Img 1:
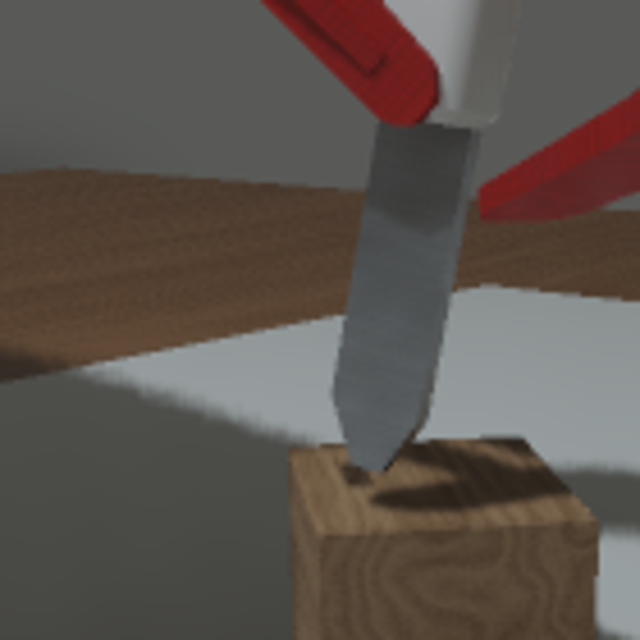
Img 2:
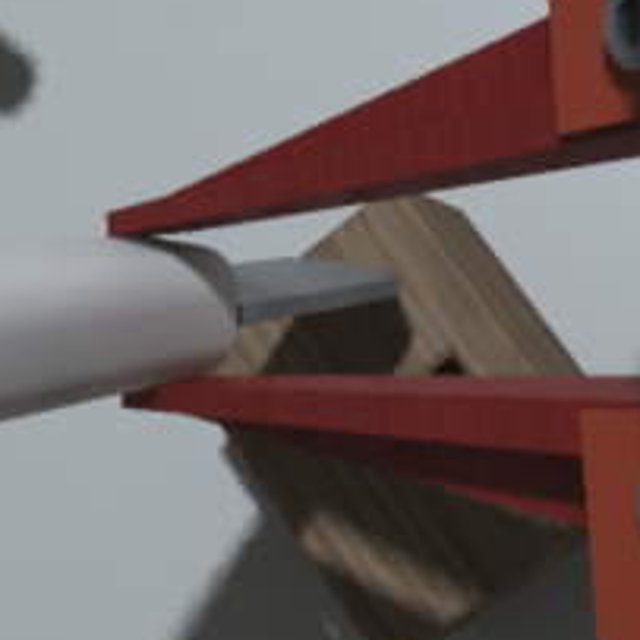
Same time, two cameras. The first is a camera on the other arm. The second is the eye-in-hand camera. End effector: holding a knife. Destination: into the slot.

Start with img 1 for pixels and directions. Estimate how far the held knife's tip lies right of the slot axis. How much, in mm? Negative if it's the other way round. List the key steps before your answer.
Leading end at (367, 468), slot at (358, 470)
Gap along the axis ≈ 5.5 mm
Pushed straight in, it lands at (368, 509)
Its miss has a component of 9.7 px right
Scale that way ≈ 7.44 px/mm
Offset = 9.7 / 7.44 = 1.3 mm
=> 1.3
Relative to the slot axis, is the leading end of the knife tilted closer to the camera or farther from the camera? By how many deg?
2° closer
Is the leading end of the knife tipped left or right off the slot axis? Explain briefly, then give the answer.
Leading end at (367, 468)
50 mm back along its center line: (438, 75)
If it were straight, that would be at (360, 68)
The difference has a component of 78.6 px right
At about 8.2 px/mm, that's 78.6 / 8.2 = 9.6 mm
Its back end leans asin(9.6 / 50) = 11° that way, so its leading end points left
=> left
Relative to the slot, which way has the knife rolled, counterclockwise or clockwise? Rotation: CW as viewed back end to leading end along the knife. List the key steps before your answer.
Across its leading end, its midline runs from (353, 463) to (382, 473)
Matched to the slot, that would run from (365, 464) to (370, 472)
So it's rolled about 43° counterclockwise
=> counterclockwise
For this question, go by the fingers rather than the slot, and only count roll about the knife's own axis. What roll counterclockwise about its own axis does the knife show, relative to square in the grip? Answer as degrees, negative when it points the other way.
-14
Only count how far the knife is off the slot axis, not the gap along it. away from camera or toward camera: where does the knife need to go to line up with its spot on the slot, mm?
away from camera, 20.6 mm
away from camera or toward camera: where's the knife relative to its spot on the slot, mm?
toward camera, 20.6 mm
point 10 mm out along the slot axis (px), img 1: (356, 400)
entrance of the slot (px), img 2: (478, 418)
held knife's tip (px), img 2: (372, 271)
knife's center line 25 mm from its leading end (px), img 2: (272, 287)
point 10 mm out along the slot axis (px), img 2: (457, 419)
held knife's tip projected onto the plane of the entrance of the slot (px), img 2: (385, 274)
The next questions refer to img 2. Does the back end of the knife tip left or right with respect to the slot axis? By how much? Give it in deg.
9° left
